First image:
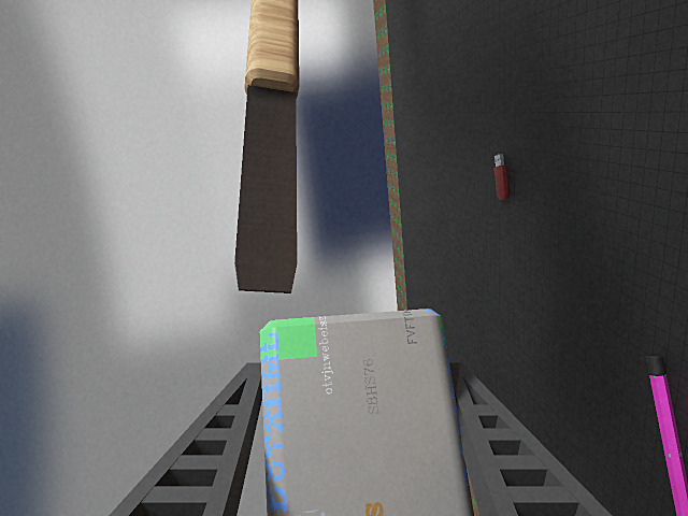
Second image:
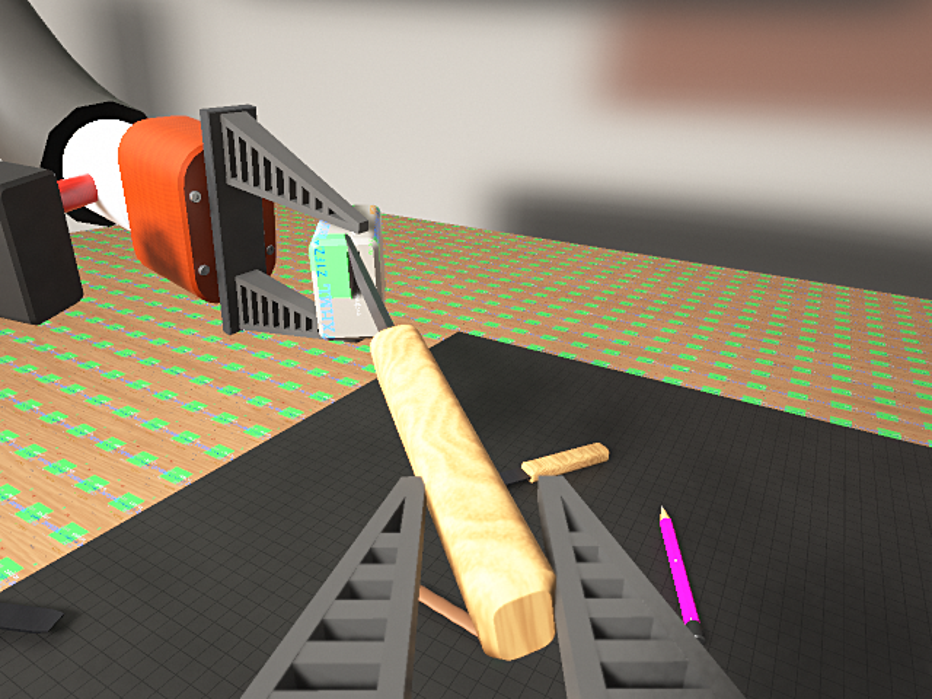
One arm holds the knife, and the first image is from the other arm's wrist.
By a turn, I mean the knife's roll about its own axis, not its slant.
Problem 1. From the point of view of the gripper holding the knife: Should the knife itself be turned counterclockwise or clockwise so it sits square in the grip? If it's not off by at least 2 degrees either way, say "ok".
Clockwise
